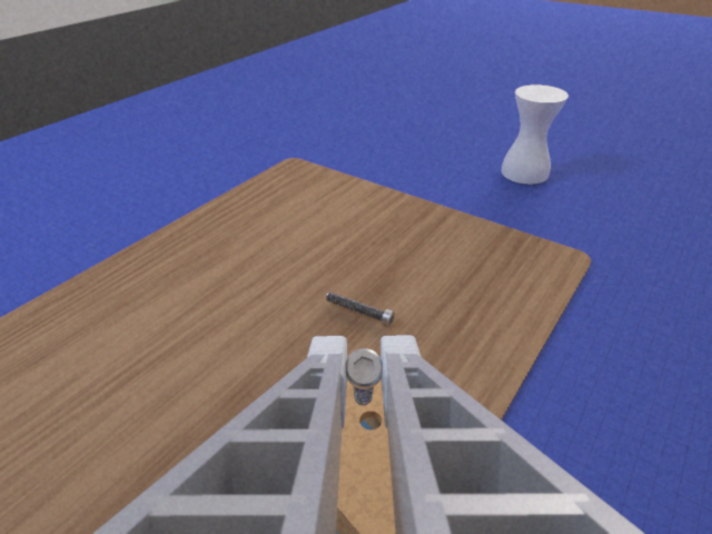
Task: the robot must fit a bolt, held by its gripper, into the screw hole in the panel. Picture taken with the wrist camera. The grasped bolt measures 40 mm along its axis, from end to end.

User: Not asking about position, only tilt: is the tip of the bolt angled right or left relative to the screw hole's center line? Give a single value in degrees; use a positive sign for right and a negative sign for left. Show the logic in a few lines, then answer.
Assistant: Tip at (363, 396)
30 mm back along its center line: (363, 376)
If it were straight, that would be at (362, 328)
The difference has a component of 1.5 px right
At about 3.72 px/mm, that's 1.5 / 3.72 = 0.4 mm
Its top leans asin(0.4 / 30) = 1° that way, so its tip points left
Answer: -1
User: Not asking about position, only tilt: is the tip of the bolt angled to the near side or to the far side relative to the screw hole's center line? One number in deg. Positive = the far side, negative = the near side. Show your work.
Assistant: If it were straight, the bolt would be seen about 38° from end-on
It's seen about 10° from end-on
Its top leans 38 - 10 = 28° to the near side, so its tip points to the far side
Answer: +28
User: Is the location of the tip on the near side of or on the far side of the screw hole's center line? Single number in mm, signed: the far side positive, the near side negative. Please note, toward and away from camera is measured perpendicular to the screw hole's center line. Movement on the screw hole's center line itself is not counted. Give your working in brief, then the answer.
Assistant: Tip at (363, 396), screw hole at (370, 420)
Gap along the axis ≈ 12.7 mm
Pushed straight in, it lands at (363, 420)
Its miss has a component of 0.3 px to the near side
Scale that way ≈ 2.59 px/mm
Offset = 0.3 / 2.59 = 0.1 mm
Answer: -0.1
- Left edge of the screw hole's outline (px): (359, 420)
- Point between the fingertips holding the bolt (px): (363, 359)
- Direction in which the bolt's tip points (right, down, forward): [0.01, 0.41, 0.91]
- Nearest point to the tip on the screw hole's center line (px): (370, 396)
